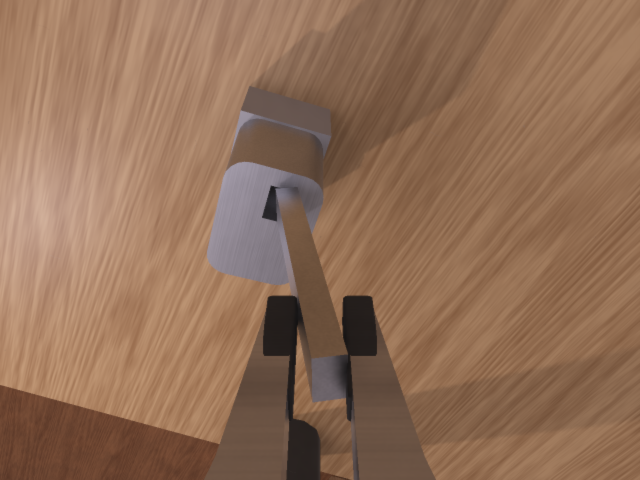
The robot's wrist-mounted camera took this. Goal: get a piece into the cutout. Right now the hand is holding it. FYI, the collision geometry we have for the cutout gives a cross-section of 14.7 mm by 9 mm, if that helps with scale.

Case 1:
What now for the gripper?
Tilt the piece's tail end 9 deg left and 5 deg away from the camera, pivoting on its leading end. Roll it 17 deg clockwise, as seen from its tail end. Move the piece 3.5 mm left and 1.4 mm away from the camera. Then slide it straight in.

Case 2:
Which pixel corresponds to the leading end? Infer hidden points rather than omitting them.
(287, 204)

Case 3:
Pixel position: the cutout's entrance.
(277, 204)

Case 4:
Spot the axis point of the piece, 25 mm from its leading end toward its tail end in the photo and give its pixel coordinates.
(295, 237)

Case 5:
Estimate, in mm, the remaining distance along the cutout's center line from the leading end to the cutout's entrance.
1.3 mm

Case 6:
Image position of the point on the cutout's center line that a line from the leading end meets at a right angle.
(277, 206)

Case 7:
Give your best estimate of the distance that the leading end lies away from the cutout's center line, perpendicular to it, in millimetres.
3.8
